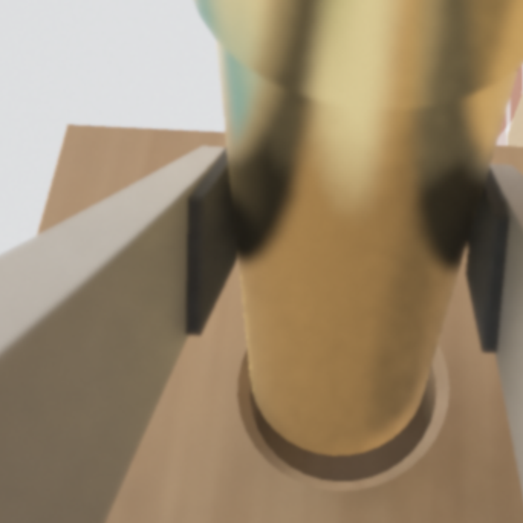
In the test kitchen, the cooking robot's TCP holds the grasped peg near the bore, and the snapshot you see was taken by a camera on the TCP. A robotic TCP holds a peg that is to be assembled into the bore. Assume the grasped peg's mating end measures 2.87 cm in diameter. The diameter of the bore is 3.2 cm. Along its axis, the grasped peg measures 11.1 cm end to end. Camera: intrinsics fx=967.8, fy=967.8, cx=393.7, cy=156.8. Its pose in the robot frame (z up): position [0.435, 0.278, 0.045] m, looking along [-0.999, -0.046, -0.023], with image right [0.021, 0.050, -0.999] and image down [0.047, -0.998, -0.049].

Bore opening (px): (343, 383)
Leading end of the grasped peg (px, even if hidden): (338, 372)
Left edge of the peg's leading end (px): (263, 371)
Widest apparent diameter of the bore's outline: 188 px
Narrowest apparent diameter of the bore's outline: 178 px
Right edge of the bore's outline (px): (437, 382)
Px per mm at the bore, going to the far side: 5.6
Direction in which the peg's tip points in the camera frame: [-0.08, 0.57, 0.82]
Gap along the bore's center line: 6.0 mm
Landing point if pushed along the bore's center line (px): (338, 386)
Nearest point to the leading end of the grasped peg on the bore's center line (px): (344, 369)
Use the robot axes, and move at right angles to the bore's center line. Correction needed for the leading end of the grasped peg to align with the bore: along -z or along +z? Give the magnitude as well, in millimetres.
0.9 mm -z
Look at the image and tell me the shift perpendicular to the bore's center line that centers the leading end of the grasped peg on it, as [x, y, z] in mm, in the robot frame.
[-0.3, 0.4, -0.9]
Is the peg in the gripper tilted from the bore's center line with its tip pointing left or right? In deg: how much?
2.0° left
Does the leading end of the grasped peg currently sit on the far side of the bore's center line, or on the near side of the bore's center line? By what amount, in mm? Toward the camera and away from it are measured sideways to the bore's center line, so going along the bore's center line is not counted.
0.5 mm to the near side
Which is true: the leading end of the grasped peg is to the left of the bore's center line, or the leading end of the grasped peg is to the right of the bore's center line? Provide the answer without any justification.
Left
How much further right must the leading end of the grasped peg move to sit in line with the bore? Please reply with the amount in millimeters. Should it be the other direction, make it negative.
0.9
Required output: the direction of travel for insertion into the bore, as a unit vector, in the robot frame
[-0.79, -0.61, 0.00]
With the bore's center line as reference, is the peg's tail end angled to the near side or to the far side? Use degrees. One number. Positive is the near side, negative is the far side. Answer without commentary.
0.6
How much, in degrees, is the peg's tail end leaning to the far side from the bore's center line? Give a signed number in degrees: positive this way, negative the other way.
-0.6
